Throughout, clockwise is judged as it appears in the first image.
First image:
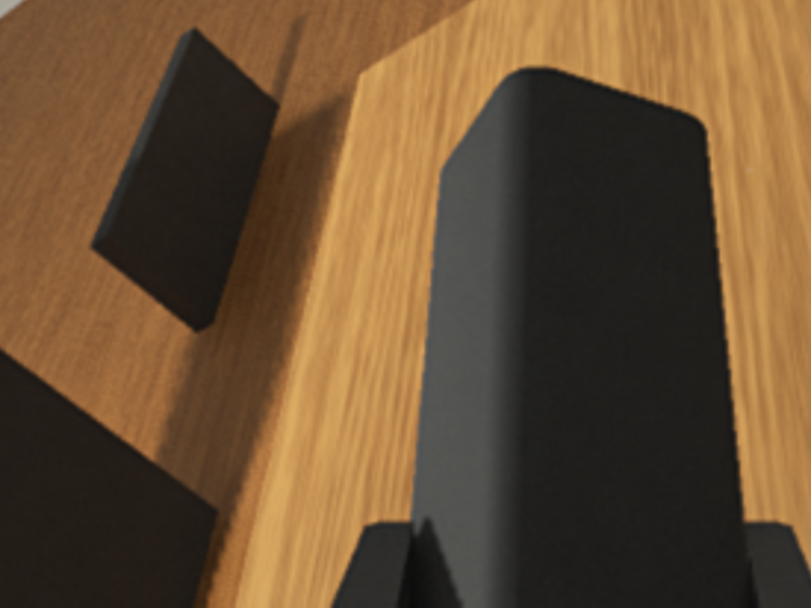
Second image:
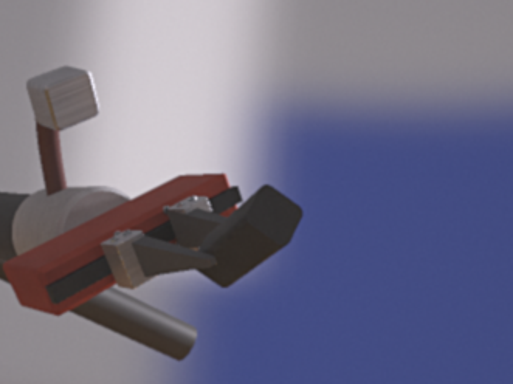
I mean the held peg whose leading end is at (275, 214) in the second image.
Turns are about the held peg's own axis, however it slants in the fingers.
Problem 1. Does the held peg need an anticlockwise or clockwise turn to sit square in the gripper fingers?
Anticlockwise
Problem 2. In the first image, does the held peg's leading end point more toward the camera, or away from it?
Away
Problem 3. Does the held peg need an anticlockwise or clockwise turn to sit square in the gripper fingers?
Anticlockwise
